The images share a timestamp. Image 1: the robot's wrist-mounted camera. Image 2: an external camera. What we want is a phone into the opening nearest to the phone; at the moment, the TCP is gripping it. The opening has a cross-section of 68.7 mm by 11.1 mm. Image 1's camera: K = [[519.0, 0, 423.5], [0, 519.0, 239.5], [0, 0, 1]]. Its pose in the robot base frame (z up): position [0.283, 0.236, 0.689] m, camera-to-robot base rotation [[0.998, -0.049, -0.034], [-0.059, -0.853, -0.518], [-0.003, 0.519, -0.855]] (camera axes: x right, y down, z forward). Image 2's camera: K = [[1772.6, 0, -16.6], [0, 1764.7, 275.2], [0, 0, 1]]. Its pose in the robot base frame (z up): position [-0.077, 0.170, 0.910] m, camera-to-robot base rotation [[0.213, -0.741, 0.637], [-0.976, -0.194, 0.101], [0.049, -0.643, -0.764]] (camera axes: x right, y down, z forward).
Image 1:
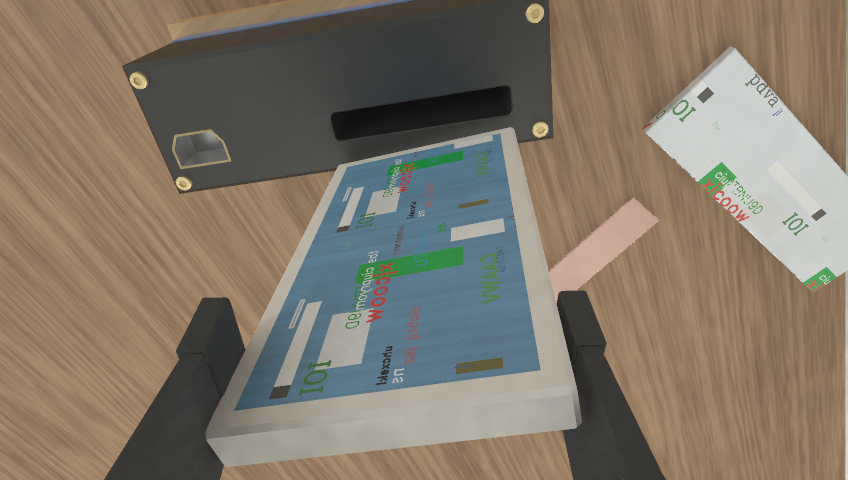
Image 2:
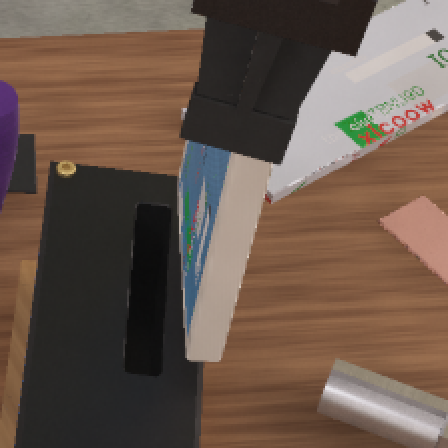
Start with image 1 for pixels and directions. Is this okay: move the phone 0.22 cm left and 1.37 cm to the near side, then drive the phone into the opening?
No. Swing the phone's rear end 3.5 degrees right, pivoting on its tip. Roll it 5.3 degrees clockwise, as seen from its rear end. Then make that move, and guide it straight in.

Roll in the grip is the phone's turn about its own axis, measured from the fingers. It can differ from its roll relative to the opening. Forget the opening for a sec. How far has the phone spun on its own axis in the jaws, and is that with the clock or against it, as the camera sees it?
13.4 degrees against the clock

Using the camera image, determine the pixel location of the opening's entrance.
(420, 114)

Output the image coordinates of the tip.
(425, 158)

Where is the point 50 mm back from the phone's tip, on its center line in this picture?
(415, 224)

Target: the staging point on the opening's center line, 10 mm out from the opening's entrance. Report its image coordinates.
(420, 122)

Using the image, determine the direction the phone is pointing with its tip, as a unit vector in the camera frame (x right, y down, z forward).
[0.06, -0.53, 0.85]

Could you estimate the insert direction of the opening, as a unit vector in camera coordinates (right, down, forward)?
[0.00, -0.52, 0.85]

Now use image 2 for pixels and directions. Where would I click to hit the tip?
(197, 270)

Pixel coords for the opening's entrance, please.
(148, 285)

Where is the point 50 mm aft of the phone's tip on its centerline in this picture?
(222, 163)

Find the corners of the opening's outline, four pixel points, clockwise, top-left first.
(136, 201), (171, 205), (160, 376), (122, 371)

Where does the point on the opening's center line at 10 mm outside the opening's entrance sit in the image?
(152, 264)

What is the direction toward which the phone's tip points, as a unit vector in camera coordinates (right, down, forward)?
[-0.04, 0.60, 0.80]

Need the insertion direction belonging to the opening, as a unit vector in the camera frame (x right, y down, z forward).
[-0.05, 0.64, 0.76]

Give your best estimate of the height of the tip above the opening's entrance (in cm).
1.01 cm

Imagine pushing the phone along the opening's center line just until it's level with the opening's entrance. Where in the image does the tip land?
(193, 291)

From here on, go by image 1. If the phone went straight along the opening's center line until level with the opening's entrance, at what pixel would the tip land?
(425, 148)
